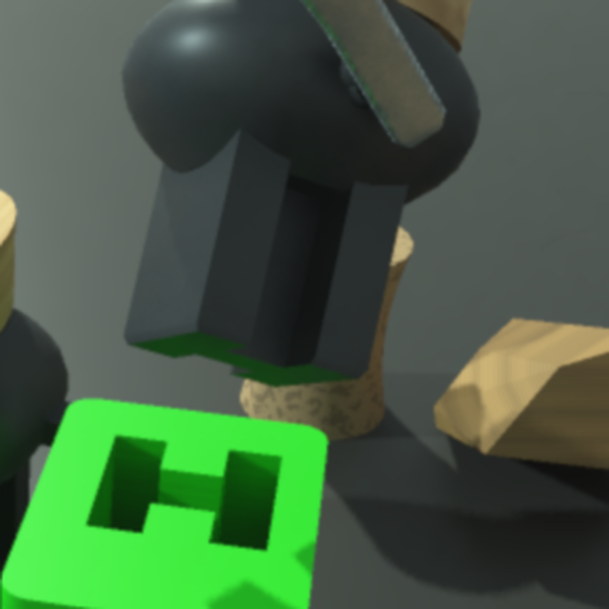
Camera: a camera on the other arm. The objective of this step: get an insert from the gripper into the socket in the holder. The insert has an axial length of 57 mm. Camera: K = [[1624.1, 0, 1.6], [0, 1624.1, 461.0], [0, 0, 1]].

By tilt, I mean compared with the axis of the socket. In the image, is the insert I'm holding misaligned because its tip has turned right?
No

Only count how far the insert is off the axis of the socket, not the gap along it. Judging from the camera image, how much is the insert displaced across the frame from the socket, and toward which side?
5 mm toward the right

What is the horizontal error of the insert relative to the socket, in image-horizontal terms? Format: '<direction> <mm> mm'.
right 5 mm

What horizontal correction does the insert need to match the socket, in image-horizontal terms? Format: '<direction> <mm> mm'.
left 5 mm

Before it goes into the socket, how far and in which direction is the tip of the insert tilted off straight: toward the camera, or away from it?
38° toward the camera

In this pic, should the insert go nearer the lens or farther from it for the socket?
Farther

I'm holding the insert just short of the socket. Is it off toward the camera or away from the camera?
It's off toward the camera.

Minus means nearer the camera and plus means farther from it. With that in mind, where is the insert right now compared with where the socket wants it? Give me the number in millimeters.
-1 mm
